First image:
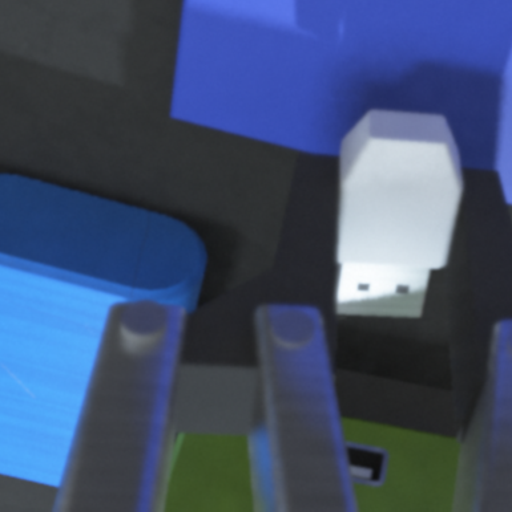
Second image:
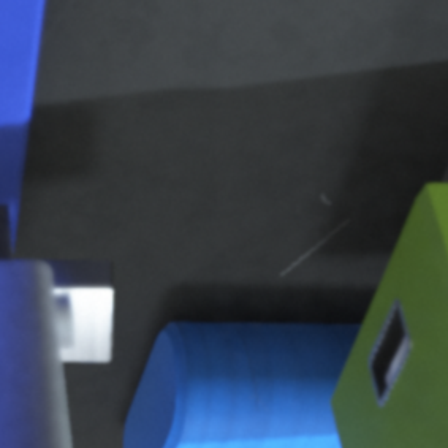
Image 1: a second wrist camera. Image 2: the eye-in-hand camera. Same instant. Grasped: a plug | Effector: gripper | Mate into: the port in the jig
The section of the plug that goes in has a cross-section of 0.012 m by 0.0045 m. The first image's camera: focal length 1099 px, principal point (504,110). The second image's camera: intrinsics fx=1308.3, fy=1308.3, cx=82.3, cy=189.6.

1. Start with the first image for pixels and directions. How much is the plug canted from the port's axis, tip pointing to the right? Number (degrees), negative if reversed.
3

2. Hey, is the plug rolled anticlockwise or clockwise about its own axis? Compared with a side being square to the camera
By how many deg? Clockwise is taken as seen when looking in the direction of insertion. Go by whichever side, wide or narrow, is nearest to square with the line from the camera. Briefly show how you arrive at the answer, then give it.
Across its tip, its midline runs from (334,302) to (420,306)
Square to the camera, that would run from (335,298) to (419,311)
So it's rolled about 8° anticlockwise
So: Anticlockwise, 8°

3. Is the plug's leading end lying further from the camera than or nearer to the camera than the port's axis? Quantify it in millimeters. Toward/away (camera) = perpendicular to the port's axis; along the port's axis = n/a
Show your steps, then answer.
The first image: tip at (377,304), port at (341,460)
The second image: tip at (111,311), port at (388,354)
Let g be the gap along the axis, d the offset away from the first image's camera, and s the offset to the right in the first image
s ≈ -0.4 mm
In the first image it looks 21.2 mm out along the axis: 0.51 g + 0.86 d = 21.2
In the second image it looks 29.4 mm out along the axis: 0.95 g + 0.15 d - 0.28 s = 29.4
Solving: g = 29.7 mm, d = 7.0 mm
So: Further, 7.0 mm

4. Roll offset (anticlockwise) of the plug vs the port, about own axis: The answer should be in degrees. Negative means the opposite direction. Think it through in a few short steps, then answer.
Across its tip, its midline runs from (334,302) to (420,306)
Matched to the port, that would run from (335,297) to (419,311)
So it's rolled about 10° anticlockwise
So: 10

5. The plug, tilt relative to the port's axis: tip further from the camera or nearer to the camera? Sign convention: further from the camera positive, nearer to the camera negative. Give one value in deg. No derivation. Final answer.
-5
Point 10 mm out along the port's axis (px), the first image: (350,424)
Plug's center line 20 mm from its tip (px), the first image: (395,198)
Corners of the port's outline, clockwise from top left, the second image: (397,303), (409,344), (380,402), (370,363)
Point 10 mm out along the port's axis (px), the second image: (299,358)
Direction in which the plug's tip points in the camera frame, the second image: [1.00, 0.01, 0.01]
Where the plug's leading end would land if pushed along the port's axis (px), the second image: (374,301)
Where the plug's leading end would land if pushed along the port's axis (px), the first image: (349,421)
